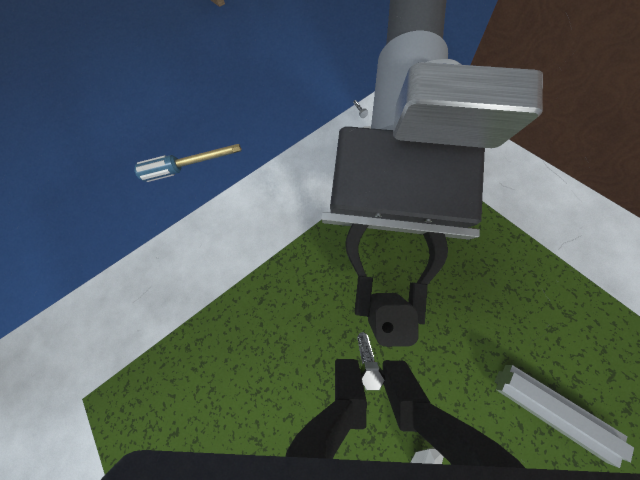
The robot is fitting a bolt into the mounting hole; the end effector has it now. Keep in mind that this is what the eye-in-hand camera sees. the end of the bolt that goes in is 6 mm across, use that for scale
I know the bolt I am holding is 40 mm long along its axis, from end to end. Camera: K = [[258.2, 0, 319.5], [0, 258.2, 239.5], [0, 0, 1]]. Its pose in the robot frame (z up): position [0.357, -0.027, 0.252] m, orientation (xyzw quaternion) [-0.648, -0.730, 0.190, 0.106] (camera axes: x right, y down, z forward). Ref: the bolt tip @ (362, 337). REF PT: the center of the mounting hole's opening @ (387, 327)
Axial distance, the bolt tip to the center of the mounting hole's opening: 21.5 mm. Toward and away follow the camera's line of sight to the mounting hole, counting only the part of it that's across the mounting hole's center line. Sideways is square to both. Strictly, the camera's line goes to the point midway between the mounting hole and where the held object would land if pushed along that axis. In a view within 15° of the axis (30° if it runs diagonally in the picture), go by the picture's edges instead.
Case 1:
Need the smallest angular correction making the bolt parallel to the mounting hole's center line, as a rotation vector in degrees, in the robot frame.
[0, -4, 0]
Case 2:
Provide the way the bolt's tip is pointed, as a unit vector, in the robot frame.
[-0.47, -0.09, -0.88]
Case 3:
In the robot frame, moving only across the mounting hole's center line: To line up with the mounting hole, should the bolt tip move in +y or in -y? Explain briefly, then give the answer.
Move right ≈ 16.0 mm, along [-0.50, 0.86, 0.13]
Move away from the camera ≈ 9.1 mm, along [0.77, 0.50, -0.39]
y: 16.0 × 0.86 + 9.1 × 0.5 = 18.3 mm
=> +y
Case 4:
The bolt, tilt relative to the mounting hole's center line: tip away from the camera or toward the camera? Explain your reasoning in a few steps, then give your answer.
Tip at (362, 337)
30 mm back along its center line: (369, 367)
If it were straight, that would be at (370, 362)
The difference has a component of 4.2 px away from the camera
At about 2.29 px/mm, that's 4.2 / 2.29 = 1.8 mm
Its rear end leans asin(1.8 / 30) = 3° that way, so its tip points toward the camera
=> toward
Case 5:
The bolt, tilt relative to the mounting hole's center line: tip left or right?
right
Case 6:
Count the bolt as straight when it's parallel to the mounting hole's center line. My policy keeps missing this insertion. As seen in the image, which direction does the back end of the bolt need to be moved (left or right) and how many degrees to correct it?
Right, 2 degrees
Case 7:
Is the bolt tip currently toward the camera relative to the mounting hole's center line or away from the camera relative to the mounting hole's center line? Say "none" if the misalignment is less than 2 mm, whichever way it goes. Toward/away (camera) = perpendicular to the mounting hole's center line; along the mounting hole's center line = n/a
toward
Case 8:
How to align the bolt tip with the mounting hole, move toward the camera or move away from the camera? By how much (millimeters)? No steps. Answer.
9.1 mm away
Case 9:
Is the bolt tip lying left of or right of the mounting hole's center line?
left
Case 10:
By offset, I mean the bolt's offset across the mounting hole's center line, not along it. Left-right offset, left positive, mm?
16.0 mm
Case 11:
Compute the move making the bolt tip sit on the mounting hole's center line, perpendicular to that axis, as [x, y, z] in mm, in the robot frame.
[-0.9, 18.3, -1.4]
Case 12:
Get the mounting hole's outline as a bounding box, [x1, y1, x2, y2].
[382, 321, 393, 333]
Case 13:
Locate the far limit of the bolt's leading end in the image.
(364, 341)
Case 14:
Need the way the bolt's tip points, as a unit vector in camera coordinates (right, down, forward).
[0.06, -0.07, 1.00]
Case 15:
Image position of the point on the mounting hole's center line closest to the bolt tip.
(395, 340)
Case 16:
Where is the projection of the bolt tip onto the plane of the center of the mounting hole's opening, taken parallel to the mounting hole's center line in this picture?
(358, 324)
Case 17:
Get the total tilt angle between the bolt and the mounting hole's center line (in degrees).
4
